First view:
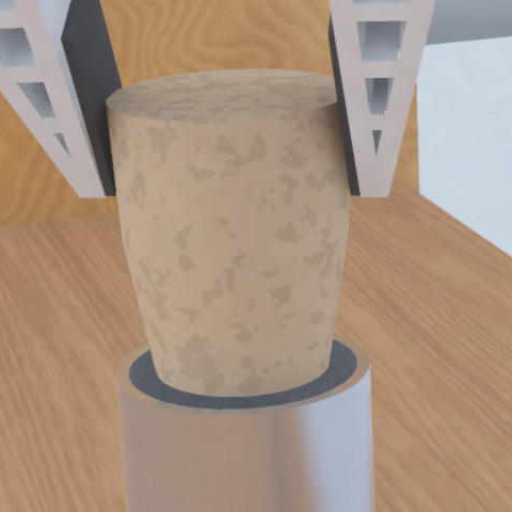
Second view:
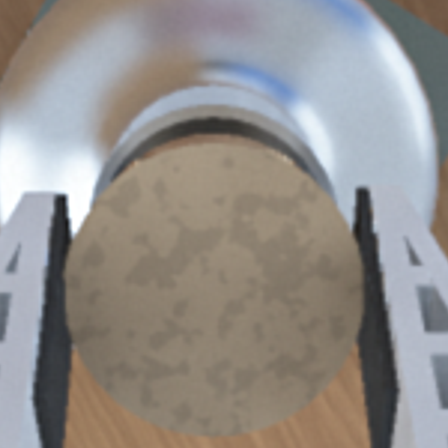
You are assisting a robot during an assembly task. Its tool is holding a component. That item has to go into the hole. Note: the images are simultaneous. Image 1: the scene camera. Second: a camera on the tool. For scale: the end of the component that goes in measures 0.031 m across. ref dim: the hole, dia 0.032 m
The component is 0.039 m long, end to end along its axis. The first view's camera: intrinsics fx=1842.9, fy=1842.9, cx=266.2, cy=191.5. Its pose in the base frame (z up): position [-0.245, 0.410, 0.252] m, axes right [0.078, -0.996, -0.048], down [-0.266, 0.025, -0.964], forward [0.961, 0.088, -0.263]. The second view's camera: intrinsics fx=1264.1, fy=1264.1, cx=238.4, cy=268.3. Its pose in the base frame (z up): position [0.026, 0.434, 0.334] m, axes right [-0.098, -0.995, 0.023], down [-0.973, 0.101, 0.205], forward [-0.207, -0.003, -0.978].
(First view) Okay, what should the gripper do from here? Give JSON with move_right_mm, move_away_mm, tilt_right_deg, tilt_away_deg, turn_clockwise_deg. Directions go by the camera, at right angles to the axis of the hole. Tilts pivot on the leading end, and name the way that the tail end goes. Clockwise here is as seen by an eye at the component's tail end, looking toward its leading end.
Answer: {"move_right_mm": 0.0, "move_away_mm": -0.1, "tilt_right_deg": 0, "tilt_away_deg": 0, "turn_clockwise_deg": 0}
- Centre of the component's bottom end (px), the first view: [242, 364]
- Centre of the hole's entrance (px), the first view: [243, 366]
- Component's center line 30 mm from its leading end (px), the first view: [231, 156]
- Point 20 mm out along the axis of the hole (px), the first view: [235, 228]
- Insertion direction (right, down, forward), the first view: [0.05, 0.96, 0.26]
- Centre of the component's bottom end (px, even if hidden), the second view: [213, 231]
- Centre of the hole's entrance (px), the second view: [213, 231]
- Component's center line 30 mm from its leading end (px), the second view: [214, 276]
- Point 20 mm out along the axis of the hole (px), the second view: [214, 260]
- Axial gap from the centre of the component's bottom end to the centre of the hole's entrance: 0 mm
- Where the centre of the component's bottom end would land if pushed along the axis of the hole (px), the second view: [213, 231]
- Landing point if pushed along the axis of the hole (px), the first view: [242, 365]
